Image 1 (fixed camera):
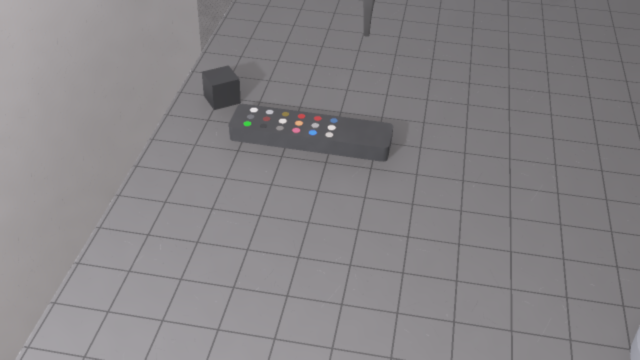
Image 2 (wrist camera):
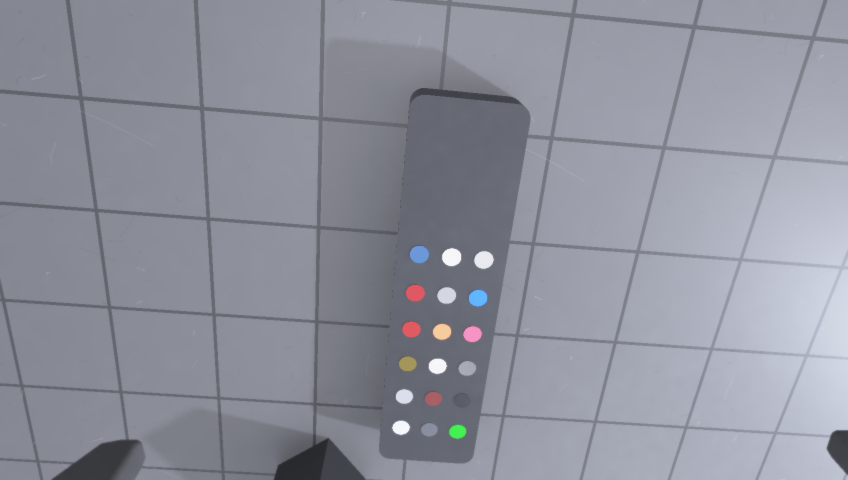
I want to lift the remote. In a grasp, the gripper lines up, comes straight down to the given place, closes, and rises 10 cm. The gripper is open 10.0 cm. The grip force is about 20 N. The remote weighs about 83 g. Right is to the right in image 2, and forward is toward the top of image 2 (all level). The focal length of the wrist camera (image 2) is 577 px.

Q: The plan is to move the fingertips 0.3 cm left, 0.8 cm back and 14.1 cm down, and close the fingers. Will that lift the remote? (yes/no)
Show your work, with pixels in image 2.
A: Open fingertips: (303, 197) and (569, 195)
Their height above the table: 0.4 cm
Way in: clear.
The fingers overlap it by 1.2 cm from their tips.
Width at the pads: 4.0 cm
Once gripped, the pads press on it head-on.
Weight: about 83 g
Center of mass: (444, 294), 4.0 cm horizontally from the middle of where it's gripped
The pads can hold that.
Answer: yes
